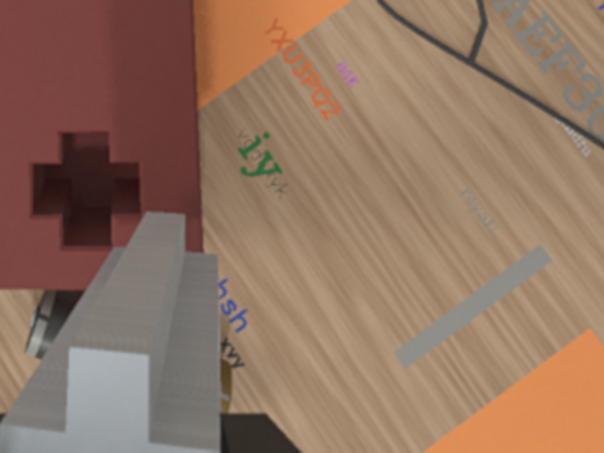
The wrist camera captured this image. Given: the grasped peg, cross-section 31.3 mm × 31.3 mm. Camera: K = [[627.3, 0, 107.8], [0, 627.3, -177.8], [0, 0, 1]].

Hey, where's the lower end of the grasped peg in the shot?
(165, 273)
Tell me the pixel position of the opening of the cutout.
(86, 189)
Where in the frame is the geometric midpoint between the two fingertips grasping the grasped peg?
(113, 429)
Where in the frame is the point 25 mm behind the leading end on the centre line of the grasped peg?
(158, 299)
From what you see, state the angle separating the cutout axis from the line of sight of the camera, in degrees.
24°
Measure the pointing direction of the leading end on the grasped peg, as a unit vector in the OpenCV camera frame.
[0.16, 0.39, 0.91]
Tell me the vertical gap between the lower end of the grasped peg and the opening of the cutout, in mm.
14.8 mm
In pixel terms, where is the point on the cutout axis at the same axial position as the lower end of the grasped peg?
(82, 212)
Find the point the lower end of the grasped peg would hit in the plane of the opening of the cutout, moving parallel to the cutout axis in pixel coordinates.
(163, 246)
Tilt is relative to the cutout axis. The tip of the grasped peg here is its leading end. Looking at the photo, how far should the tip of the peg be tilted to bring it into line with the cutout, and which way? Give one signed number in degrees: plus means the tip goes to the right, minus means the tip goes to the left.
-7°
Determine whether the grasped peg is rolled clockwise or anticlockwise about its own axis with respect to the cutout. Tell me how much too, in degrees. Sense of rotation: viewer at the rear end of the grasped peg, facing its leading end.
Clockwise, 2°
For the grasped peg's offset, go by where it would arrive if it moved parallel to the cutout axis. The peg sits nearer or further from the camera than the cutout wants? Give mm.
Further, 15.4 mm.
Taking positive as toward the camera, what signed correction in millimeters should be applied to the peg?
+15.4 mm
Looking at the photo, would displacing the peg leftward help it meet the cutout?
Yes
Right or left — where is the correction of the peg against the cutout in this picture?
Left
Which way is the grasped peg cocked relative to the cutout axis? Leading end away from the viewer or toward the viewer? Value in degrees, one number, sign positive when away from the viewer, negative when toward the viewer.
16
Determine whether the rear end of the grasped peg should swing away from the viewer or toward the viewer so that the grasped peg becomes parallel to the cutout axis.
Away
